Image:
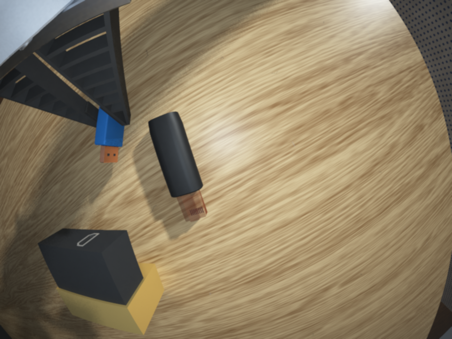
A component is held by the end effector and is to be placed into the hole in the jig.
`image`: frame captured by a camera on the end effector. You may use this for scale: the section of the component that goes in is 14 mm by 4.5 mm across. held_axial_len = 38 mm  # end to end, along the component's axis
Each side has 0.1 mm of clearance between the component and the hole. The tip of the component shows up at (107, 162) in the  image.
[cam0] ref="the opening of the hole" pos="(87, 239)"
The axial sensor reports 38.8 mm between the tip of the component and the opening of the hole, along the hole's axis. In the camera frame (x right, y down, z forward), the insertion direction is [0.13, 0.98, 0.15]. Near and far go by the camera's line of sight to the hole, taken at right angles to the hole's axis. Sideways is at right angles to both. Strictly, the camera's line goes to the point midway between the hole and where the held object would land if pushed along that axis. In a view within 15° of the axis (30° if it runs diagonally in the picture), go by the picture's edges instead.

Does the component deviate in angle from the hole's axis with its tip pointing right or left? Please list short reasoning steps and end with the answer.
Tip at (107, 162)
20 mm back along its center line: (111, 126)
If it were straight, that would be at (102, 126)
The difference has a component of 7.9 px right
At about 1.71 px/mm, that's 7.9 / 1.71 = 4.6 mm
Its tail end leans asin(4.6 / 20) = 13° that way, so its tip points left
Final answer: left
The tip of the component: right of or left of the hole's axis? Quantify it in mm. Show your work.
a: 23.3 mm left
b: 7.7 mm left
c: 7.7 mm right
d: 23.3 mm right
Tip at (107, 162), hole at (87, 239)
Gap along the axis ≈ 38.8 mm
Pushed straight in, it lands at (123, 227)
Its miss has a component of 38.0 px right
Scale that way ≈ 1.63 px/mm
Offset = 38.0 / 1.63 = 23.3 mm
Final answer: d
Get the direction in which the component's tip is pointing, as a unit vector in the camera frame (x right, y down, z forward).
[-0.09, 0.99, 0.06]
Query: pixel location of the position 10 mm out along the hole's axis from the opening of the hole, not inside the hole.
(81, 222)
